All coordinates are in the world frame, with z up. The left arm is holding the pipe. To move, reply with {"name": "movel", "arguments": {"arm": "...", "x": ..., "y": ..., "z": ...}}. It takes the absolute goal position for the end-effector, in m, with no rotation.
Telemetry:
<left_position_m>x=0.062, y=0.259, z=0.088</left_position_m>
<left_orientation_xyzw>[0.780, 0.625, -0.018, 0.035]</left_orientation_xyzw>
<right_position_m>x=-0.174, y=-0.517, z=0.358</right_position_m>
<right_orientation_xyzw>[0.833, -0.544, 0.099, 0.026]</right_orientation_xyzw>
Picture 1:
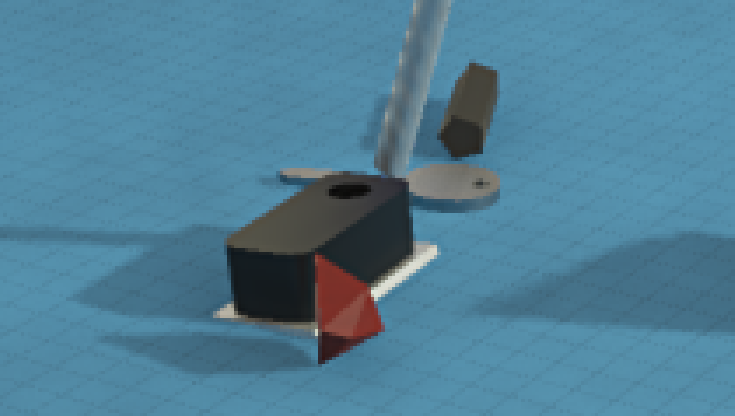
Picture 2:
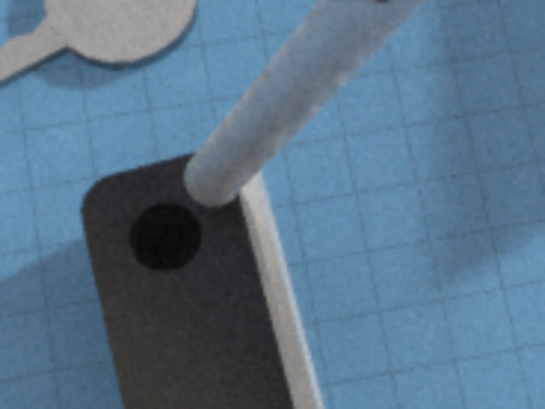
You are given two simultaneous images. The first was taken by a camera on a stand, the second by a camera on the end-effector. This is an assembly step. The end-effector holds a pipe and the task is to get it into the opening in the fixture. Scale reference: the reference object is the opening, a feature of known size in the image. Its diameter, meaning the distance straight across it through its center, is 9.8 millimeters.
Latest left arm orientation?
[0.780, 0.625, -0.018, 0.035]
